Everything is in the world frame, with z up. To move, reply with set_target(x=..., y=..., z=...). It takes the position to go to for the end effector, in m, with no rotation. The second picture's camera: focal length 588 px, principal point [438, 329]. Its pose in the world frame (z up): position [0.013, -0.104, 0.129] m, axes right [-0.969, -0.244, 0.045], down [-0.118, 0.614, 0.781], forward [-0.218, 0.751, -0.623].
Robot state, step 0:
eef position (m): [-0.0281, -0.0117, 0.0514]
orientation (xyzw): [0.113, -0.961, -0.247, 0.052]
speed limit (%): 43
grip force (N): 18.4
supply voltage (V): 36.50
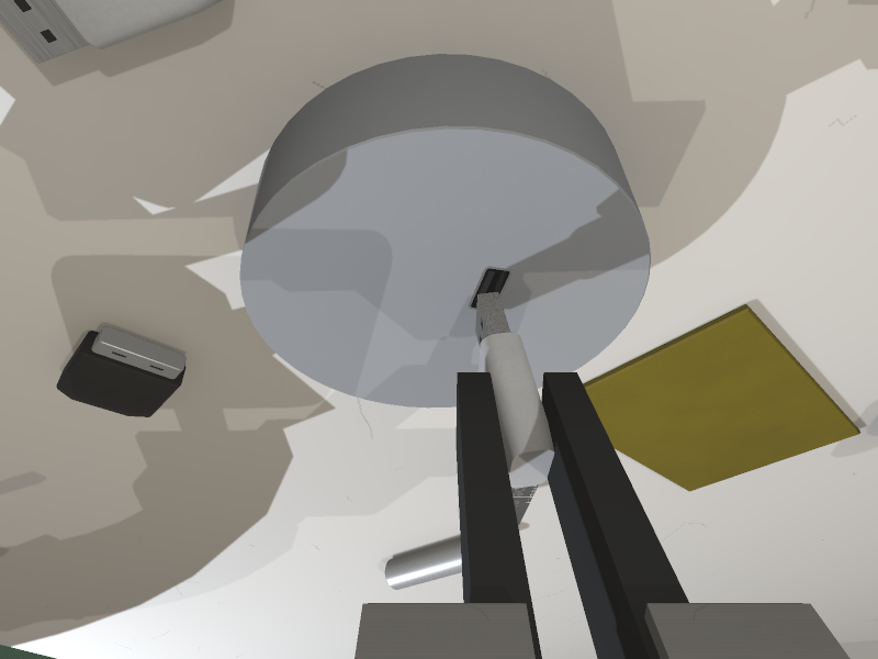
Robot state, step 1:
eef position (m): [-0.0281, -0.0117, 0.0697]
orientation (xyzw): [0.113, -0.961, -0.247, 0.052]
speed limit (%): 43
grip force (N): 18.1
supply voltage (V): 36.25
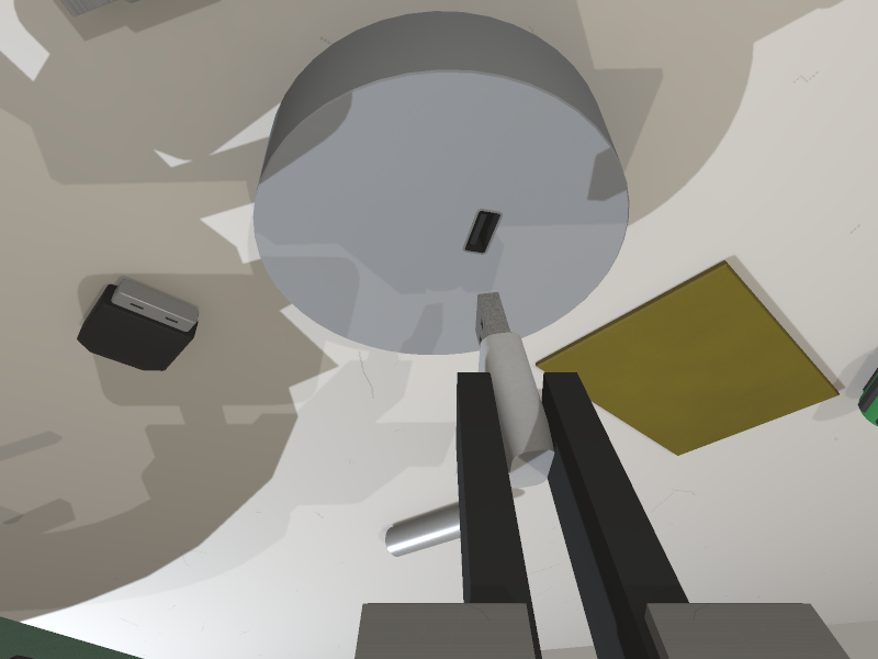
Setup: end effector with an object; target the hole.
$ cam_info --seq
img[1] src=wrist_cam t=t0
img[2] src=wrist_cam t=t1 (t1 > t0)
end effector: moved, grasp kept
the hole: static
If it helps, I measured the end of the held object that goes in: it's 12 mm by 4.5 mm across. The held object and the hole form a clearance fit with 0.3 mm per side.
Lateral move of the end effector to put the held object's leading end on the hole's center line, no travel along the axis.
set_target(x=-0.0281, y=-0.0152, z=0.0697)

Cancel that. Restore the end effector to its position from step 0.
set_target(x=-0.0281, y=-0.0117, z=0.0514)

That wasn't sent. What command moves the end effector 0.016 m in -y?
set_target(x=-0.0281, y=-0.0277, z=0.0697)
